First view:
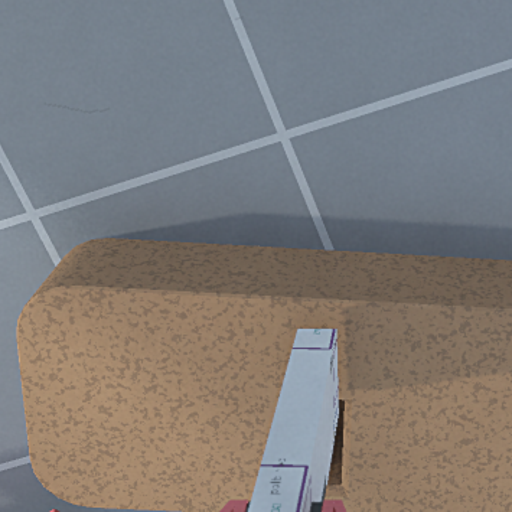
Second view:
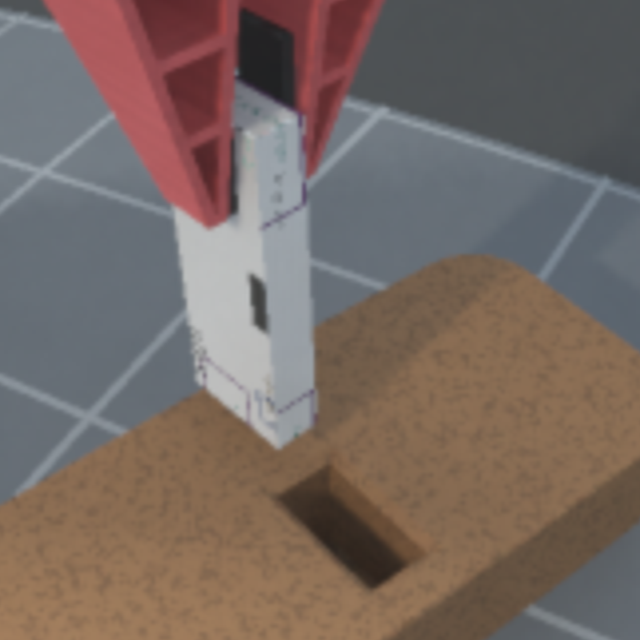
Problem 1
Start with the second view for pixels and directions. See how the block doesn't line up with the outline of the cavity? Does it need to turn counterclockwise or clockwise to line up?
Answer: clockwise
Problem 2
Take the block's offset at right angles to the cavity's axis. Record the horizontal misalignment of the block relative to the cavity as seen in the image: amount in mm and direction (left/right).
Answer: 12.6 mm left
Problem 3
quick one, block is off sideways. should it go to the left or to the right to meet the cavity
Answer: to the right
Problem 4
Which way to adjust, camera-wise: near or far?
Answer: Near.
